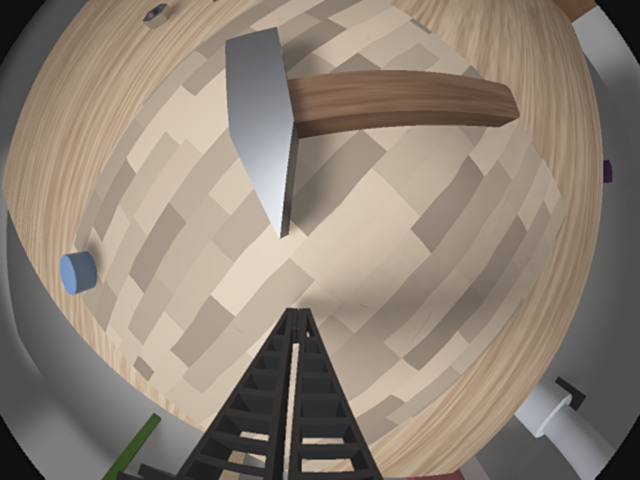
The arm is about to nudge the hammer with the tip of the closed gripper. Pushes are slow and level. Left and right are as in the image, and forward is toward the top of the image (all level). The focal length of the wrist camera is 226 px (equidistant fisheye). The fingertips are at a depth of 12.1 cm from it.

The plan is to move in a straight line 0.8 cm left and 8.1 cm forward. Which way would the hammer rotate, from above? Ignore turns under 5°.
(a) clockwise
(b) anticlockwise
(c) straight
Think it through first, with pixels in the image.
The push goes from (298, 316) to (282, 167).
In the image, it goes mostly up.
The center of mass is at (276, 104). Projected to the push's height, it's at (279, 112).
The push's line passes through the center of mass.
Pushing up, through the center of mass, slides it with almost no turn.
Answer: c
